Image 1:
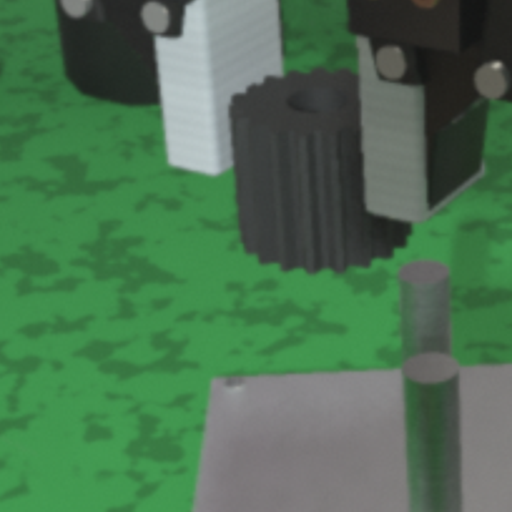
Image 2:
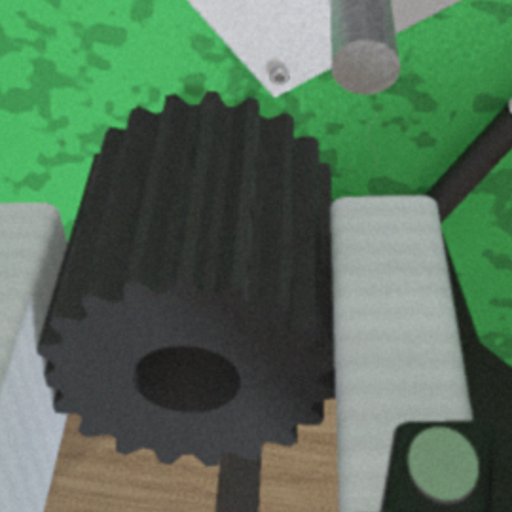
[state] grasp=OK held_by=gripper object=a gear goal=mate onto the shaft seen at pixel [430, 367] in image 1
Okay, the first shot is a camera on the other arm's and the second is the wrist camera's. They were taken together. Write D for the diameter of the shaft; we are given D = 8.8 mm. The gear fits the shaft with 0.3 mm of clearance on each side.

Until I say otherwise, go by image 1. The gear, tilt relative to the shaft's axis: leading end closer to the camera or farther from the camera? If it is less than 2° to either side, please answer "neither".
neither
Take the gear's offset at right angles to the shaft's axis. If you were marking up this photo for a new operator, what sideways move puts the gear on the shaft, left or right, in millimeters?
Right, 14.8 mm
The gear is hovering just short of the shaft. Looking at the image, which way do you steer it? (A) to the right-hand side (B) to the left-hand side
A
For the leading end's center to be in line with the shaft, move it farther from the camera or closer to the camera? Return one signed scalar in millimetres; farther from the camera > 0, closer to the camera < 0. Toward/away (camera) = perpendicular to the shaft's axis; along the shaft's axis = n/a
-9.7
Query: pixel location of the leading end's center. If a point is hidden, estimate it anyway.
(326, 234)
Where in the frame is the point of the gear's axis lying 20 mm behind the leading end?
(319, 113)
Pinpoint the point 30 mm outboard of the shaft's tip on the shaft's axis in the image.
(424, 191)
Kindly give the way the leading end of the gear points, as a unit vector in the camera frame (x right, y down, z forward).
[0.01, 0.88, 0.47]
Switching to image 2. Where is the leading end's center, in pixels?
(212, 183)
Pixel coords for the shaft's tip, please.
(365, 67)
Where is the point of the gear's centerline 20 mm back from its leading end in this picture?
(189, 357)
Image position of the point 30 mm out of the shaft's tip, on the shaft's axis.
(381, 269)
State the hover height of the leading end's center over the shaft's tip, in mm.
18.9 mm
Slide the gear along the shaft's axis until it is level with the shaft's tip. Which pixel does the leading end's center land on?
(227, 70)
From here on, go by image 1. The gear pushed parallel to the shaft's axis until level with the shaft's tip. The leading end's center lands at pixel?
(333, 340)
